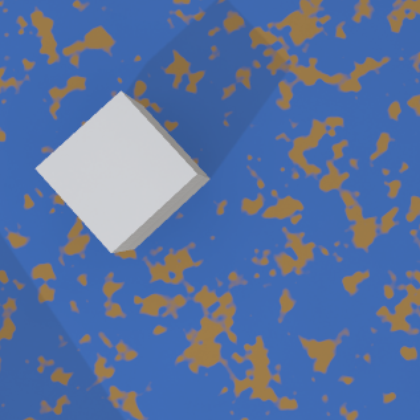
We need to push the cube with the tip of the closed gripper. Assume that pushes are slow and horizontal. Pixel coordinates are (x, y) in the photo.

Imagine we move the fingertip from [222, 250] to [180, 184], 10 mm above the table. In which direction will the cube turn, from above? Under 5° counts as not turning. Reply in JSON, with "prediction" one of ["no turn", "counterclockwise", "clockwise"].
{"prediction": "counterclockwise"}
